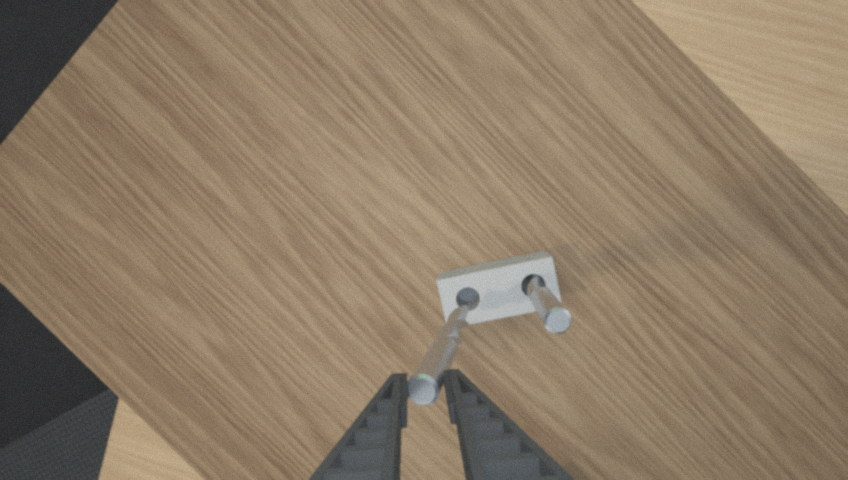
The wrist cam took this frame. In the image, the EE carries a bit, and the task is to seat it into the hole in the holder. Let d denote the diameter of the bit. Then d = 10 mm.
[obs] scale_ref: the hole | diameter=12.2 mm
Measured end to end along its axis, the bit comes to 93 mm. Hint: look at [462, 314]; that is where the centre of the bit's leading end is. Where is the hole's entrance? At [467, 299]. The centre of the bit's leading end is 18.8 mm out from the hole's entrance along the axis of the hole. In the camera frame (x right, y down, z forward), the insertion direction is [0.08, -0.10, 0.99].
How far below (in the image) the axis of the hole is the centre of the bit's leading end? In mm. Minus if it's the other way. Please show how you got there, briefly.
Leading end at [462, 314], hole at [467, 299]
Gap along the axis ≈ 18.8 mm
Pushed straight in, it lands at [462, 305]
Its miss has a component of 6.8 px down in the image
Scale that way ≈ 1.96 px/mm
Offset = 6.8 / 1.96 = 3.5 mm
=> 3.5
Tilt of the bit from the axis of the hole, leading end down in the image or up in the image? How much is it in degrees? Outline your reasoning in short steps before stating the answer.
Leading end at [462, 314]
50 mm back along its center line: [445, 347]
If it were straight, that would be at [461, 347]
The difference has a component of 0.8 px down in the image
At about 2.61 px/mm, that's 0.8 / 2.61 = 0.3 mm
Its back end leans asin(0.3 / 50) = 0° that way
=> 0°
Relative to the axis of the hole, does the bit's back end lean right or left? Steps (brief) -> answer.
Leading end at [462, 314]
50 mm back along its center line: [445, 347]
If it were straight, that would be at [461, 347]
The difference has a component of 16.3 px left
At about 2.69 px/mm, that's 16.3 / 2.69 = 6.1 mm
Its back end leans asin(6.1 / 50) = 7° that way, so its leading end points right
=> left
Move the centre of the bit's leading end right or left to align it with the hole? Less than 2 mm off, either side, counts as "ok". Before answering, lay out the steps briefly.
Leading end at [462, 314], hole at [467, 299]
Gap along the axis ≈ 18.8 mm
Pushed straight in, it lands at [462, 305]
Its miss has a component of 5.3 px left
Scale that way ≈ 1.99 px/mm
Offset = 5.3 / 1.99 = 2.7 mm
=> right
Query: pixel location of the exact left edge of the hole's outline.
[455, 298]
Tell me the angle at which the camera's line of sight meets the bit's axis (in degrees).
16°
